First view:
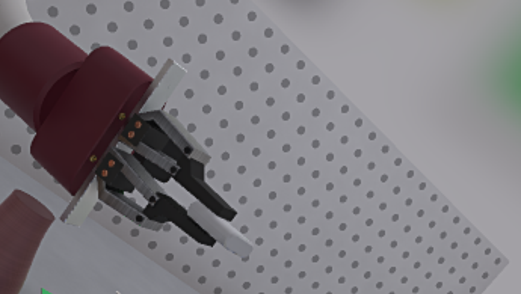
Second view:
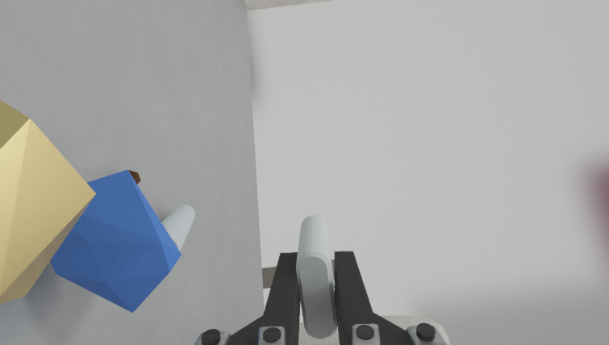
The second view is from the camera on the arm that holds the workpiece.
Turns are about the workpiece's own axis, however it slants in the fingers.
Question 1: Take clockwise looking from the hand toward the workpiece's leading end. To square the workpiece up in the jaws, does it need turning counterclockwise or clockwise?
Clockwise

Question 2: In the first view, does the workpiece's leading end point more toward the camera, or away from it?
Toward
